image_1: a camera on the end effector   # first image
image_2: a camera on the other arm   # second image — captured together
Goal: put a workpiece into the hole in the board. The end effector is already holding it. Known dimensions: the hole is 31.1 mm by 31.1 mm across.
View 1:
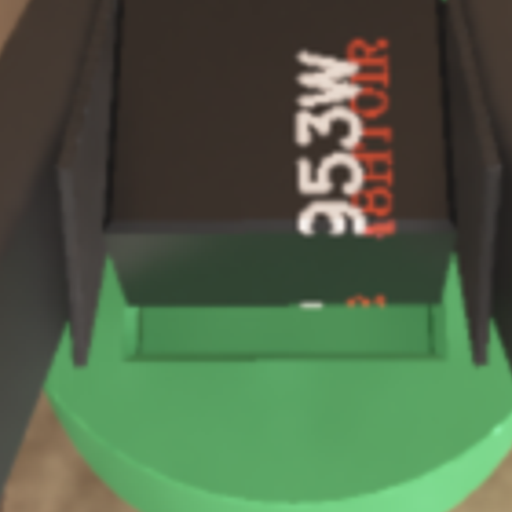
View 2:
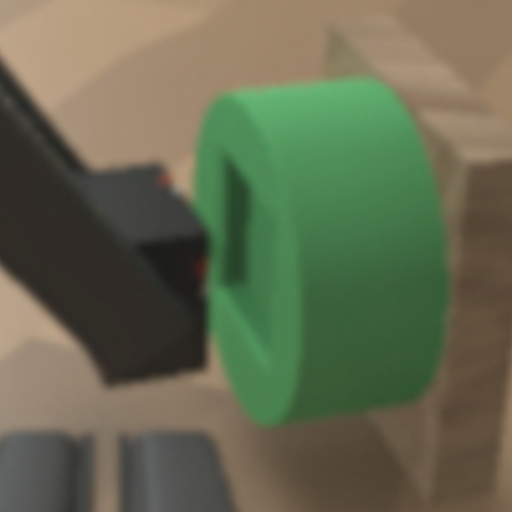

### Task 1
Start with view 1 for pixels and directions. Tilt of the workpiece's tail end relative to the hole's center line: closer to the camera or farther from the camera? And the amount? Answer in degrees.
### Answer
0.0°
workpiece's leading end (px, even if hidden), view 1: (283, 165)
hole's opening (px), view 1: (284, 208)
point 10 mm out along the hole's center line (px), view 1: (284, 171)
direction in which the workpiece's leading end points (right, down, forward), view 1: [0.02, 0.49, 0.87]
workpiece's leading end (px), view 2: (186, 264)
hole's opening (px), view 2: (243, 256)
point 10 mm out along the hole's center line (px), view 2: (194, 263)
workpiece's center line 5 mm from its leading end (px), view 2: (161, 268)
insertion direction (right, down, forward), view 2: [0.97, -0.16, 0.20]
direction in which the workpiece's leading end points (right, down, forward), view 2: [0.96, -0.16, 0.21]
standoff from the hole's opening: 11.5 mm
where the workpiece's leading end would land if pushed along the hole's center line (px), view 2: (243, 257)
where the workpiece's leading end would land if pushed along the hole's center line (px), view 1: (284, 208)
